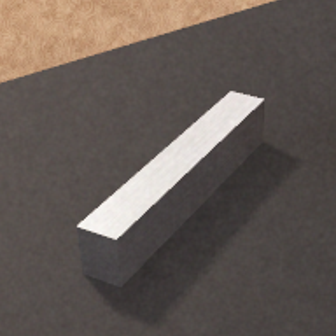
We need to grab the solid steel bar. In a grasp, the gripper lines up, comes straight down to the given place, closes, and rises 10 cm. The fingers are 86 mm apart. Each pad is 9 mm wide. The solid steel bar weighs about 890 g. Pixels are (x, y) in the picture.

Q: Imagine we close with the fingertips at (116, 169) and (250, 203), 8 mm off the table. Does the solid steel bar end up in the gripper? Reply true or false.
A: true
